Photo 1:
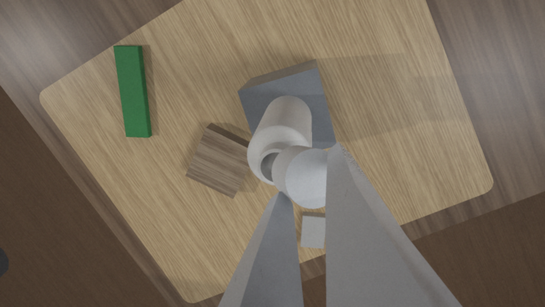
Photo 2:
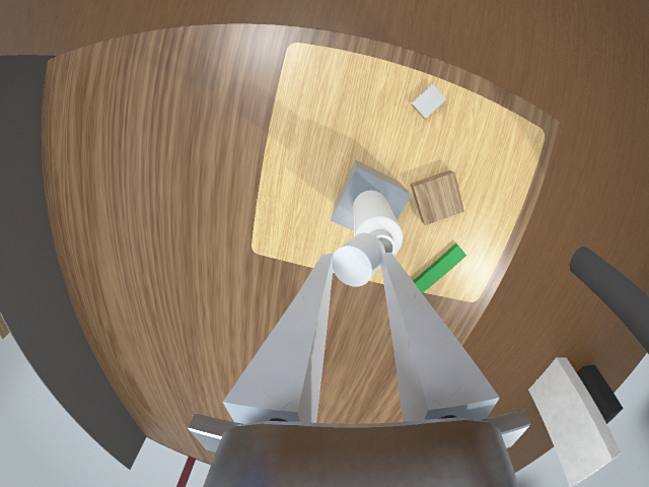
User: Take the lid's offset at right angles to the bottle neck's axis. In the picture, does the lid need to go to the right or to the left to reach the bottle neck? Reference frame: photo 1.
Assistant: It needs to go to the left.
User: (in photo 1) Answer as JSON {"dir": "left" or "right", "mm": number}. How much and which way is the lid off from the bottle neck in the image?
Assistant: {"dir": "right", "mm": 10}
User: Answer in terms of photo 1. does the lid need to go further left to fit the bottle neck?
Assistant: yes
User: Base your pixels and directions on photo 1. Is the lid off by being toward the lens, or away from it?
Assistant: Toward the lens, 6 mm.
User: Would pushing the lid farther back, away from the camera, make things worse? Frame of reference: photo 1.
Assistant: No
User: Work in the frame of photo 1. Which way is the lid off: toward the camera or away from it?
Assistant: Toward the camera, 6 mm.
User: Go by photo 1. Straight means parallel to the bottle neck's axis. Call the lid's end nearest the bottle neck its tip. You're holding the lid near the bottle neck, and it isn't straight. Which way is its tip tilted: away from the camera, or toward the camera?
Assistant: away
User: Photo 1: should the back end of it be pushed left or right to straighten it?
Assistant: left
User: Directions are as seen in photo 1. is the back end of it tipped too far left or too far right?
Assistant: right
